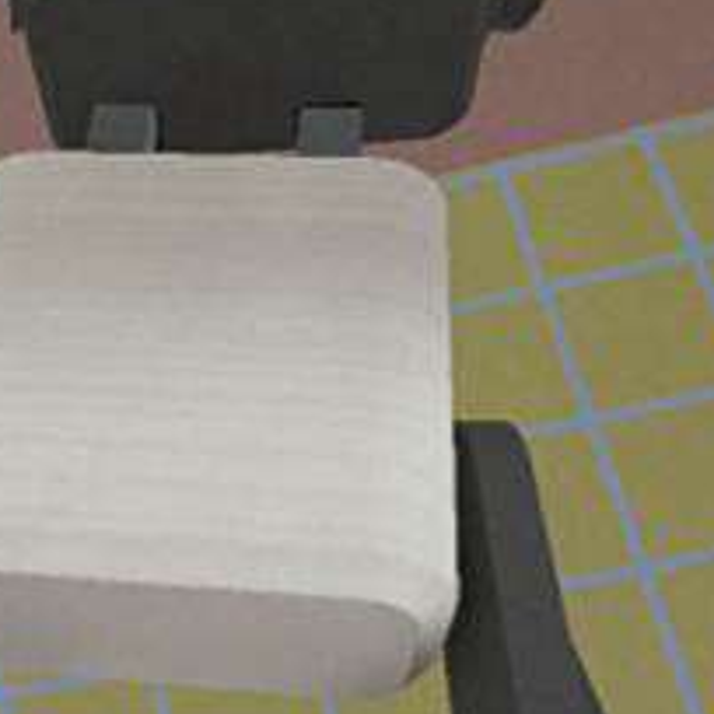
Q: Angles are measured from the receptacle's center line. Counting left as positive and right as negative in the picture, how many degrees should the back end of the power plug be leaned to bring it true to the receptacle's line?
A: -7.1°
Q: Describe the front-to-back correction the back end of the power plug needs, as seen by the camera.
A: Leaning away from the camera
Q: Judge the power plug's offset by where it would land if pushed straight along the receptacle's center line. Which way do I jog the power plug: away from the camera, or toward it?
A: away
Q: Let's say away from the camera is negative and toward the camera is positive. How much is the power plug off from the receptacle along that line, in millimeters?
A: +3.3 mm
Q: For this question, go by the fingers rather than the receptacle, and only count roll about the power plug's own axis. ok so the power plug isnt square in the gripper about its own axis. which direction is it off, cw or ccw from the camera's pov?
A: ccw
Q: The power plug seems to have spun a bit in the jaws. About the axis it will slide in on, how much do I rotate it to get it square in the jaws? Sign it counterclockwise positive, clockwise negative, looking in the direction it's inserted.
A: -4.5°
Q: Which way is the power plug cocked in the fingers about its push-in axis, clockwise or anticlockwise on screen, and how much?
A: anticlockwise, 4.5°
